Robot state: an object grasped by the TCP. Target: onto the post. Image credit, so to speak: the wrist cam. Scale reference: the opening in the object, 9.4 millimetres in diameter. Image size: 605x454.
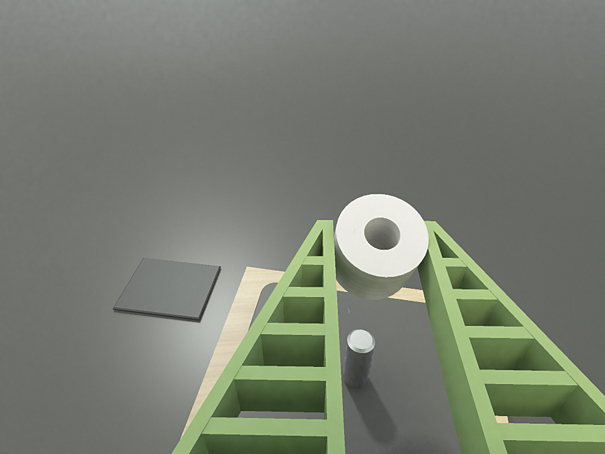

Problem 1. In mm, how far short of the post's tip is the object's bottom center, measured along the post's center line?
25 mm

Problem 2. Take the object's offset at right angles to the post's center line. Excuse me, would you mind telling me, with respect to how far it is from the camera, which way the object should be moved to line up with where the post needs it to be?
Nearer the camera

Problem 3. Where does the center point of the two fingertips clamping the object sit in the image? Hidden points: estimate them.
[374, 235]

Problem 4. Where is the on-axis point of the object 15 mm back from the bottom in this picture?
[379, 238]

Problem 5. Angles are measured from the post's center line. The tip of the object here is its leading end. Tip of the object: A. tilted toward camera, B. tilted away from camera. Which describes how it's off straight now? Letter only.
B

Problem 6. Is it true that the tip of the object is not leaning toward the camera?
Yes

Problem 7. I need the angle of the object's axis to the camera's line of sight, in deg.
25°

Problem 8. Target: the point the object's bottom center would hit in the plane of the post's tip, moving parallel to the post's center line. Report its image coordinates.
[362, 313]

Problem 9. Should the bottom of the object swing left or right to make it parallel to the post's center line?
Right

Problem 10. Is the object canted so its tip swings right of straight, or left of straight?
Left

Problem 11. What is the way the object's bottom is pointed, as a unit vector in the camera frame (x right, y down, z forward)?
[-0.04, 0.46, 0.89]

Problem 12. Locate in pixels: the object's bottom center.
[369, 261]

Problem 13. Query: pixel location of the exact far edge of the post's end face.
[362, 330]

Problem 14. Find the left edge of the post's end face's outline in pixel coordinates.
[350, 337]

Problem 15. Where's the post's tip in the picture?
[361, 339]
